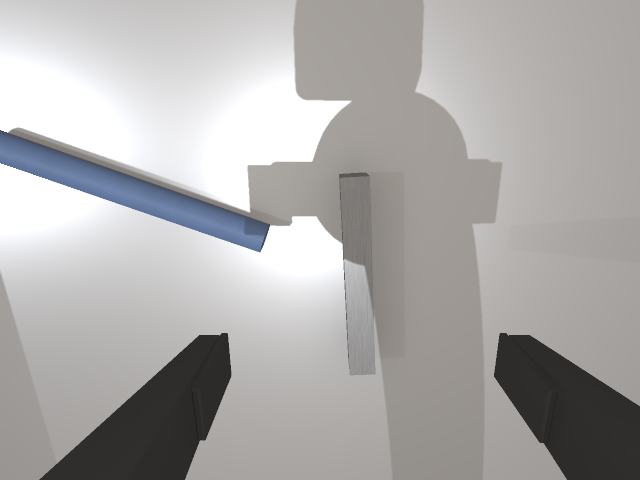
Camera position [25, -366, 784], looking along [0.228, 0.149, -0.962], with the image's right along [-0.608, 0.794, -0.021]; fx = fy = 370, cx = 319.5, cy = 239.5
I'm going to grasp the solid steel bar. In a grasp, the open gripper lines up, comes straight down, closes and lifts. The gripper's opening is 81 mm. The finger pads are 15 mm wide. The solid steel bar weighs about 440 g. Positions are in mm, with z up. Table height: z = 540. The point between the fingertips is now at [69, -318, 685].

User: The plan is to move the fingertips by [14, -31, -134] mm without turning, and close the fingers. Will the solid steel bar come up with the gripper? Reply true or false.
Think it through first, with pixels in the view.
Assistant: Open fingertips: [232, 226] and [356, 225]
Their height above the table: 11 mm
Way in: a finger hits the solid steel bar at [360, 241].
Answer: false
